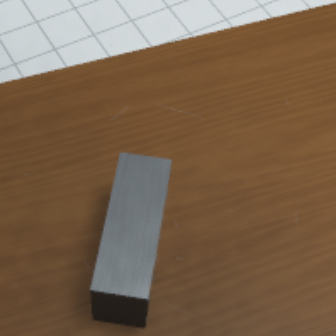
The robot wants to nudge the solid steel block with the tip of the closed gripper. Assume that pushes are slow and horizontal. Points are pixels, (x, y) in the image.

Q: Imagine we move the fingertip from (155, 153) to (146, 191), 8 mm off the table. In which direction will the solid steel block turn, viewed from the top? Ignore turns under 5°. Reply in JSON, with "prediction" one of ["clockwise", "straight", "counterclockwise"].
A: {"prediction": "straight"}
